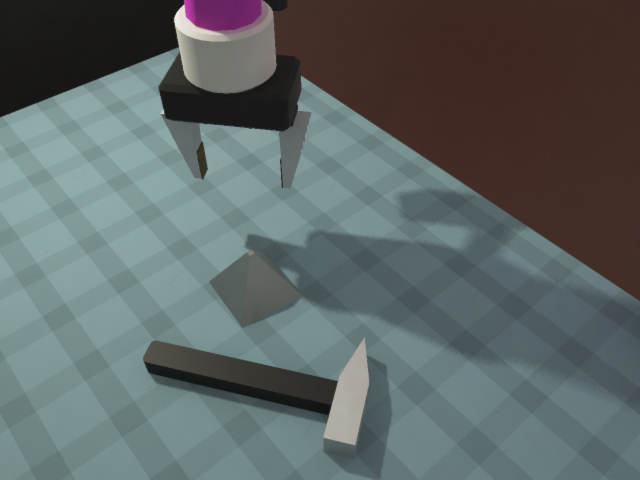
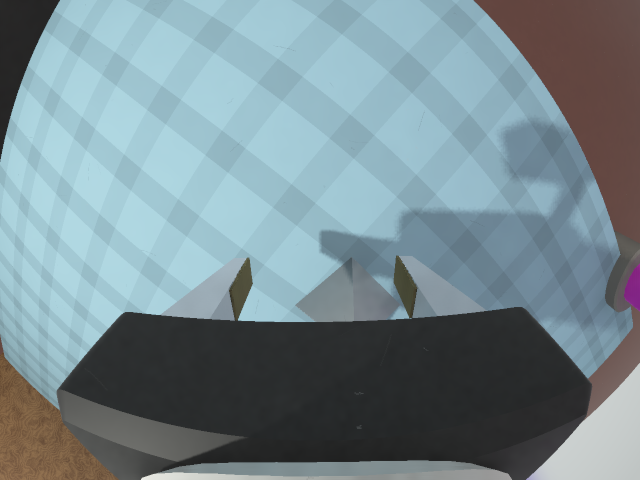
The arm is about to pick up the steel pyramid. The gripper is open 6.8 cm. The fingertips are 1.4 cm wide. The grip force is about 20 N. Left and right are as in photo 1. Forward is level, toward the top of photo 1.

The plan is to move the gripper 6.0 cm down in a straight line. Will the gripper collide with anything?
No
